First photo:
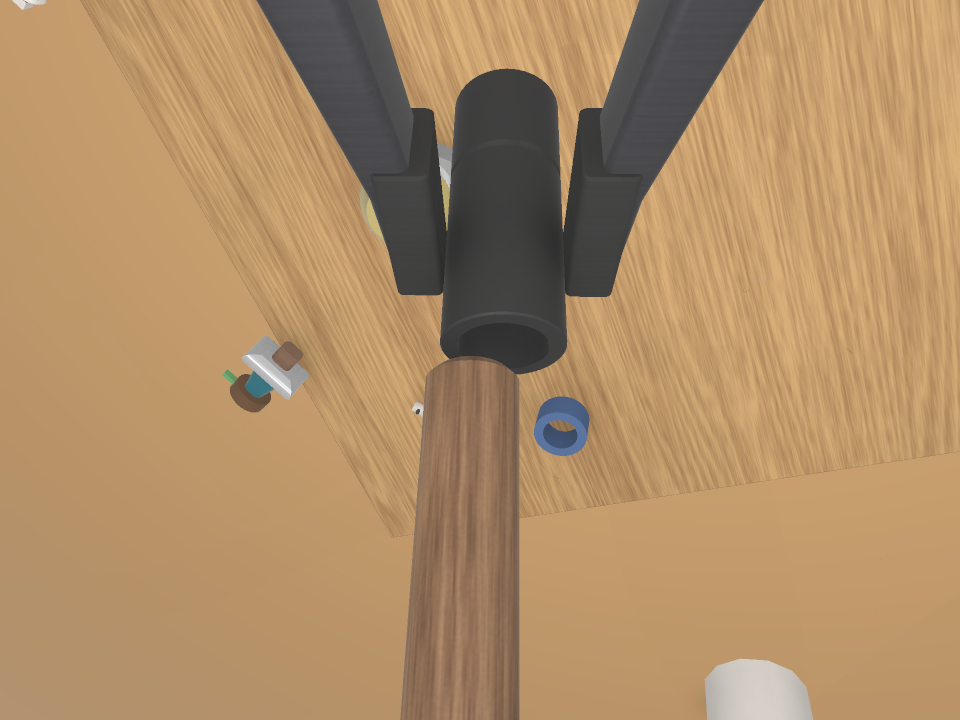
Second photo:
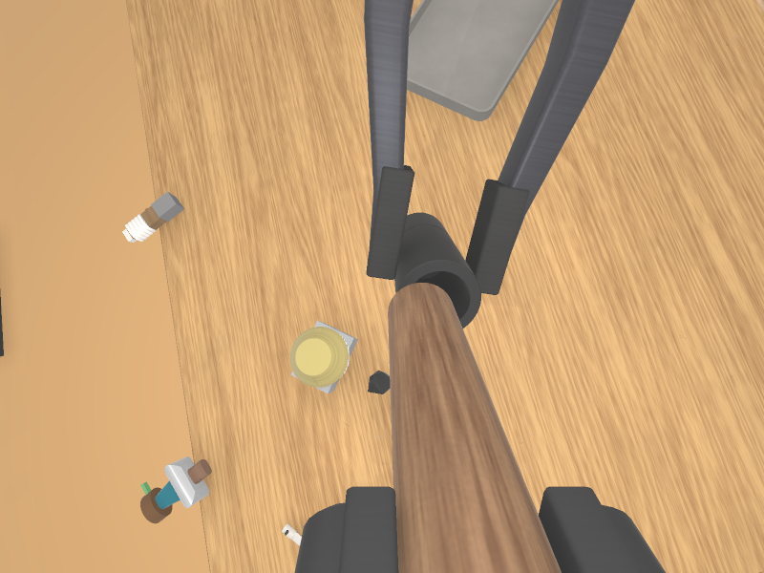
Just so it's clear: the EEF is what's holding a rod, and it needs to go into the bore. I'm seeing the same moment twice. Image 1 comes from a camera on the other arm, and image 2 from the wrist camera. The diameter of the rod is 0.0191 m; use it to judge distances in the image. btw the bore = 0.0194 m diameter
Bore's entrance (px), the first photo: (503, 347)
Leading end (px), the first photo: (472, 373)
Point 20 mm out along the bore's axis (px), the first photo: (502, 437)
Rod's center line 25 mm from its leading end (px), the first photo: (468, 492)
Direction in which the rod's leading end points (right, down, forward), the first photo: [0.03, -0.88, 0.47]
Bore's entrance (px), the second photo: (439, 300)
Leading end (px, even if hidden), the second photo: (419, 309)
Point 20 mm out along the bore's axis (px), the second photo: (449, 332)
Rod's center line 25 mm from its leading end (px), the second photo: (429, 356)
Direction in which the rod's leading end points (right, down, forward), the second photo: [0.00, -0.39, 0.92]
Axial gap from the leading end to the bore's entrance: 5.4 mm
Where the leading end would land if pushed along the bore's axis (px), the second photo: (418, 302)
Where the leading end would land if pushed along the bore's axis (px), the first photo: (473, 350)
